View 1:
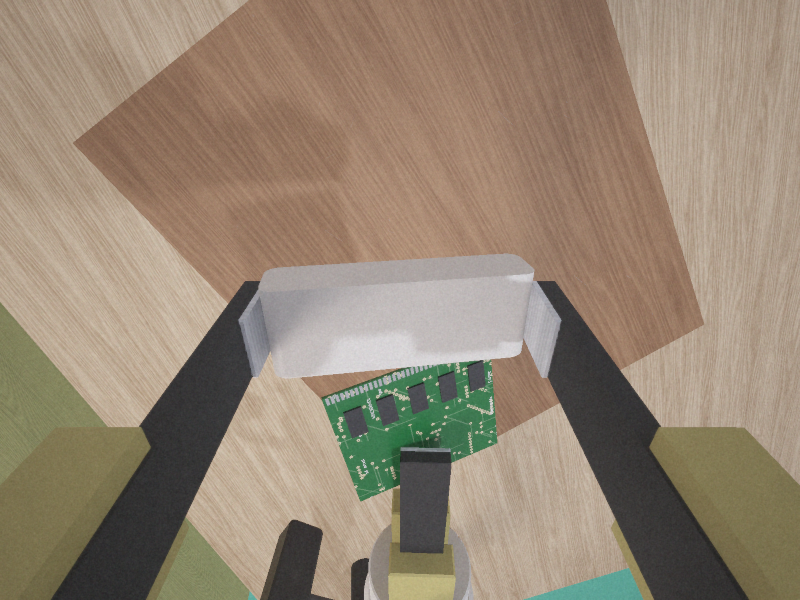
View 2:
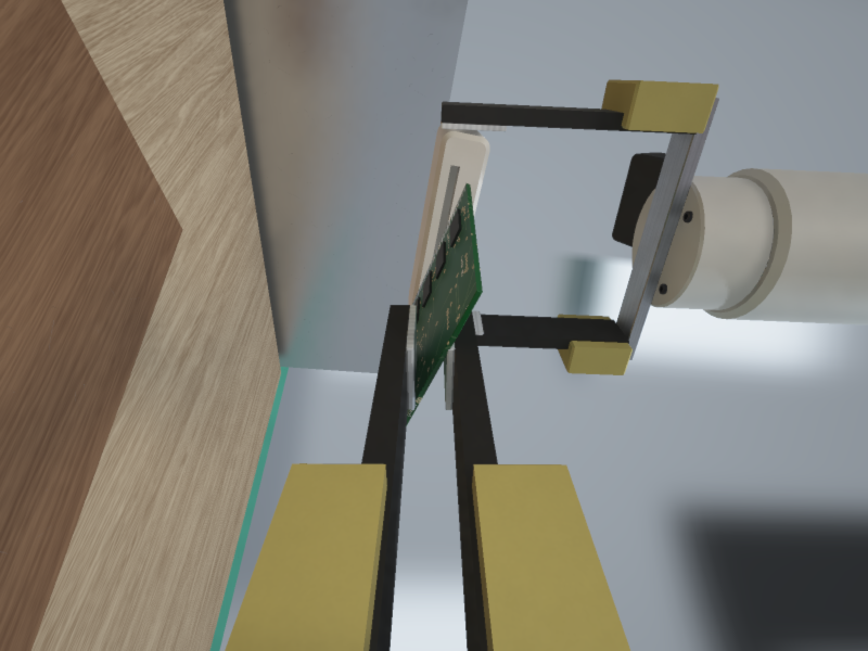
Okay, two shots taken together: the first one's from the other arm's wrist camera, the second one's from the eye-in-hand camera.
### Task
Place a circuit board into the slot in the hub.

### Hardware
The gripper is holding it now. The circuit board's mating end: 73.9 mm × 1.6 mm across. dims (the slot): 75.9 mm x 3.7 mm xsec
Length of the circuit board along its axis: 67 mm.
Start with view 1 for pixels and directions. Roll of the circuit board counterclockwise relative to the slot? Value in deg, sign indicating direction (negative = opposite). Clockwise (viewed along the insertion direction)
-10
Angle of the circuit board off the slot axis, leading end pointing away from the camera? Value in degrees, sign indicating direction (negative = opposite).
-3
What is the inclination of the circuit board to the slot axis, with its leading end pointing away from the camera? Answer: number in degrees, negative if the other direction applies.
-3
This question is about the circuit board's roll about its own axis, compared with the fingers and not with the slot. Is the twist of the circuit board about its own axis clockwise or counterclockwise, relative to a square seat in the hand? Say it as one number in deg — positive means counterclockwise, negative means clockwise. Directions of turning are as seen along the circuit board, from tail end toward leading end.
-20
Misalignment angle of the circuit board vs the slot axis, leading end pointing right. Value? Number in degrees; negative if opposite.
-10
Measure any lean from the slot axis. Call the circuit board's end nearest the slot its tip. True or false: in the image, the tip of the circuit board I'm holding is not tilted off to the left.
False
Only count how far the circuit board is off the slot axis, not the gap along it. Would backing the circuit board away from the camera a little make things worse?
Yes
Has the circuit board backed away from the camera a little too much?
Yes
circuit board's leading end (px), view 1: (408, 366)
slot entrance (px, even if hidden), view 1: (408, 350)
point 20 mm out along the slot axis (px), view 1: (408, 390)
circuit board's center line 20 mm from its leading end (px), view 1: (416, 401)
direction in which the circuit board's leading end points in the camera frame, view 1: [-0.17, -0.85, -0.50]
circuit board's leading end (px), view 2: (432, 263)
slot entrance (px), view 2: (437, 255)
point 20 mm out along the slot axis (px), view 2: (439, 273)
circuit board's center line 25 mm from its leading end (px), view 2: (430, 299)
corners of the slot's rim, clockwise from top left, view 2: (450, 165), (460, 166), (426, 328), (418, 327)
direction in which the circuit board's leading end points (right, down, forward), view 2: [0.02, -0.65, 0.76]
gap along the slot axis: 9.7 mm
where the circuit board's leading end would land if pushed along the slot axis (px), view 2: (431, 255)
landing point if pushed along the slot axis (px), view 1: (408, 346)
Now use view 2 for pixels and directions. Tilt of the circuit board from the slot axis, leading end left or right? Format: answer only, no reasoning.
right
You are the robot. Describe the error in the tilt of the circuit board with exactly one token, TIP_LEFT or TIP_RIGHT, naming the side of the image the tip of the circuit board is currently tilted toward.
TIP_RIGHT
